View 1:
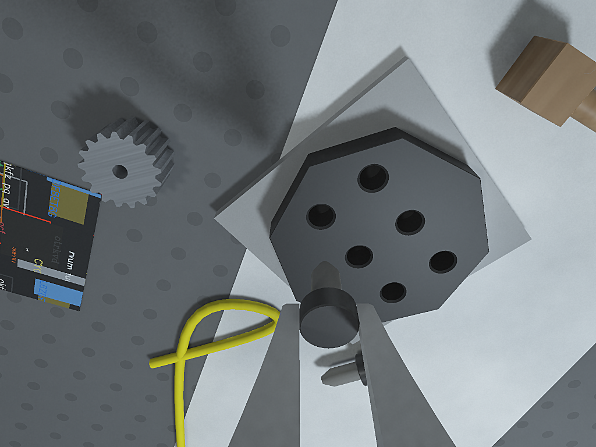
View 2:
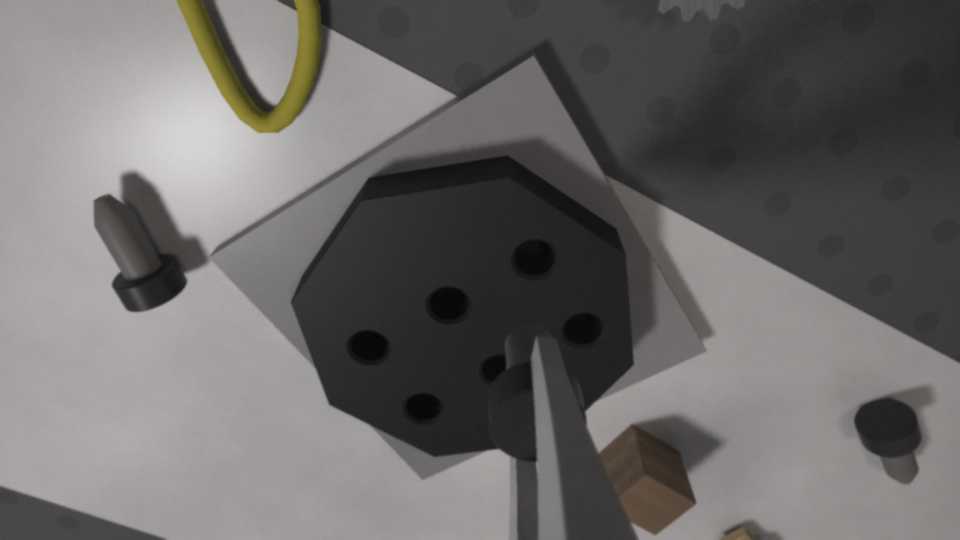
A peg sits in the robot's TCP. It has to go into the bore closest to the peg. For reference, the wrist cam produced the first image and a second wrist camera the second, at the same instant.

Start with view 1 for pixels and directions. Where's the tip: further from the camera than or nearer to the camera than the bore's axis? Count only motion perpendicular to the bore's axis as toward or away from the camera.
further
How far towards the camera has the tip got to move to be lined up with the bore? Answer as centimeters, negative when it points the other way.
0.41
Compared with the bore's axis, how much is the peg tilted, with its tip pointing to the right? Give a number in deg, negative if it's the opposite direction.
1
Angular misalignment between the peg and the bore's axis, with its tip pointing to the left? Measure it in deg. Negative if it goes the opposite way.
-1
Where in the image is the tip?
(324, 266)
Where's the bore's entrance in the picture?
(320, 217)
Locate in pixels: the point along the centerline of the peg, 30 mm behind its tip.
(328, 316)
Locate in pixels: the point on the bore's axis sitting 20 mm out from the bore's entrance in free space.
(323, 239)
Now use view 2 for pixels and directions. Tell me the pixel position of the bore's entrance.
(534, 260)
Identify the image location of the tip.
(527, 327)
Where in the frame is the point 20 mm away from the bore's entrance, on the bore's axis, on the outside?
(539, 297)
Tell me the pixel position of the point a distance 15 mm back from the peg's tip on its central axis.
(531, 365)
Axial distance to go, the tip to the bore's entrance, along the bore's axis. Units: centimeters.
3.40 cm
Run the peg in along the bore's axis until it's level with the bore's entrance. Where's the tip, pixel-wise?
(521, 258)
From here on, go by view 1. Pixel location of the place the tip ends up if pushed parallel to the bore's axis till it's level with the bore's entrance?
(320, 224)
